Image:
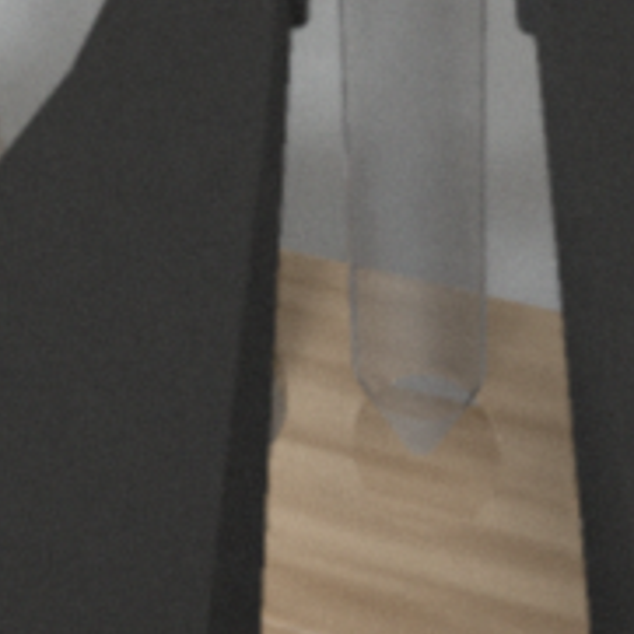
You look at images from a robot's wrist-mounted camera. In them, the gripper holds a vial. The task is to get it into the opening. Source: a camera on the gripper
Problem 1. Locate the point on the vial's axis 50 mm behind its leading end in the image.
[412, 46]
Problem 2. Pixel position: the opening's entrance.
[426, 447]
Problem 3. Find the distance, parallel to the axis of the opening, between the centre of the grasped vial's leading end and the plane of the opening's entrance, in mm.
Hard to tell from nearly end-on: probably 0 to 11 mm. A side view would help.
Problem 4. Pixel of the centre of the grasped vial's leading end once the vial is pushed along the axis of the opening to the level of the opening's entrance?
[422, 457]
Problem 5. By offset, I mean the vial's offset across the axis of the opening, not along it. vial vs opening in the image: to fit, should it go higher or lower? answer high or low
high
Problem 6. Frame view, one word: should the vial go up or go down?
up
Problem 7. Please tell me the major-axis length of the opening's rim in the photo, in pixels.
168 px
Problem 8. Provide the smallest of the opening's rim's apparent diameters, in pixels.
145 px
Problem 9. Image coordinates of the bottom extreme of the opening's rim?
[434, 533]
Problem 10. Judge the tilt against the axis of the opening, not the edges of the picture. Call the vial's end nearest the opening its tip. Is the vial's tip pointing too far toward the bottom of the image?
Yes
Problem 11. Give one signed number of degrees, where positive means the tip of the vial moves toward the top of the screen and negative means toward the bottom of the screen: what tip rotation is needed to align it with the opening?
21
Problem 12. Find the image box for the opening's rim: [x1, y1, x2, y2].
[353, 367, 500, 533]
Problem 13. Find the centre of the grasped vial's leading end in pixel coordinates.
[420, 440]
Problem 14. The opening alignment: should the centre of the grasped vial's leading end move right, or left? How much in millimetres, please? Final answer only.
right, 0.5 mm
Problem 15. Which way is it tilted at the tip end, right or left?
left
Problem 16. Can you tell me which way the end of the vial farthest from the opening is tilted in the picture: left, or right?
Right
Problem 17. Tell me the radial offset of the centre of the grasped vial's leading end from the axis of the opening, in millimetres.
1.0 mm
